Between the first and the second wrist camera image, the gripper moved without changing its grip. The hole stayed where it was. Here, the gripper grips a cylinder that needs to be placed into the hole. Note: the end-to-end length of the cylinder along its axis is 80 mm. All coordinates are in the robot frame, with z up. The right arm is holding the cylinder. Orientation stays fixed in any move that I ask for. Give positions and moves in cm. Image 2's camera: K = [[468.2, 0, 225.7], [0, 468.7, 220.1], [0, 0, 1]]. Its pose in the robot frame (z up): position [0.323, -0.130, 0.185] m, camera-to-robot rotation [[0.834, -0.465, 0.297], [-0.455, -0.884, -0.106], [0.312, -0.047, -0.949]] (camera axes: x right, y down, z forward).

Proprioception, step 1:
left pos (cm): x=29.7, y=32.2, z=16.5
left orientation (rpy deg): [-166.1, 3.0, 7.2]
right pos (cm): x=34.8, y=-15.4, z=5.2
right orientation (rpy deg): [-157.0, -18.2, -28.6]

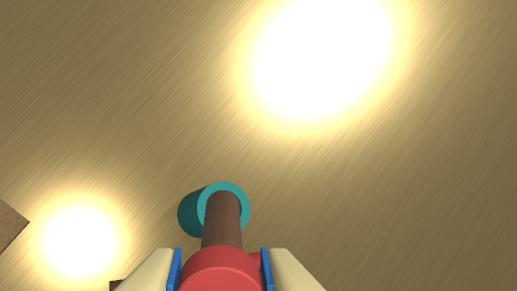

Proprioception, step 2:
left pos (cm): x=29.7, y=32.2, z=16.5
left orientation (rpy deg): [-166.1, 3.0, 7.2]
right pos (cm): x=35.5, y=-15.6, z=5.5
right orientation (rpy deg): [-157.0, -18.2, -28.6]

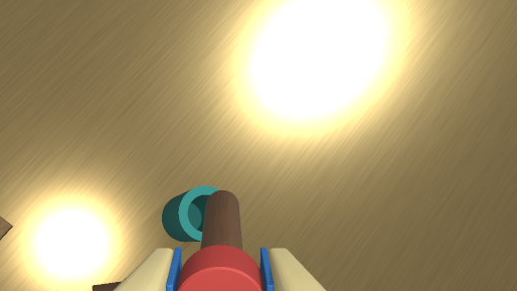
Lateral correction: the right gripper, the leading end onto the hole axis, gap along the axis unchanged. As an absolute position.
x=35.4, y=-15.7, z=5.5
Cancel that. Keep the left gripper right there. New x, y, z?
x=29.7, y=32.2, z=16.5
